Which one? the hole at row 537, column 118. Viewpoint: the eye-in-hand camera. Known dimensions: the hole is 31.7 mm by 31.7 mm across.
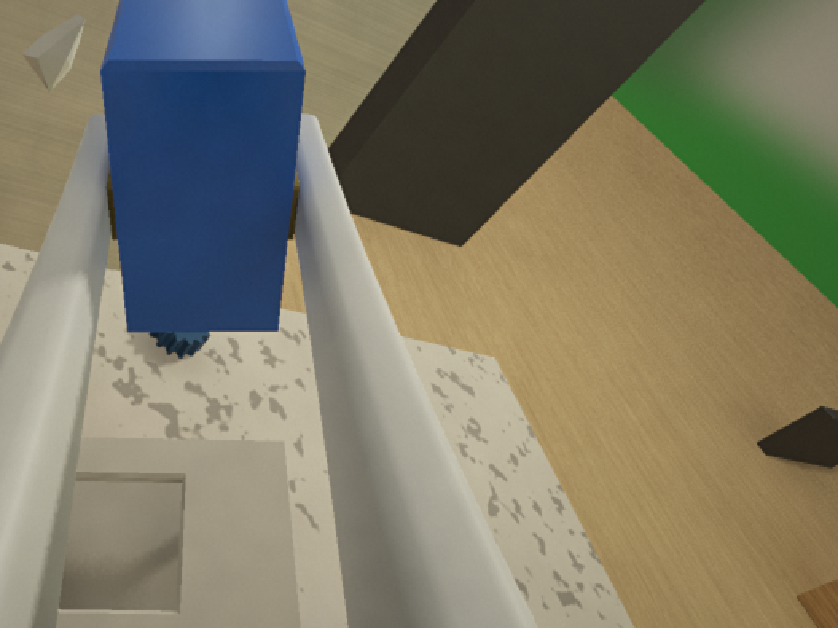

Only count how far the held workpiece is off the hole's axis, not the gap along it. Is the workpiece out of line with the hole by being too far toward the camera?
No
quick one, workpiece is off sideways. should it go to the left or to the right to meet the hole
to the left
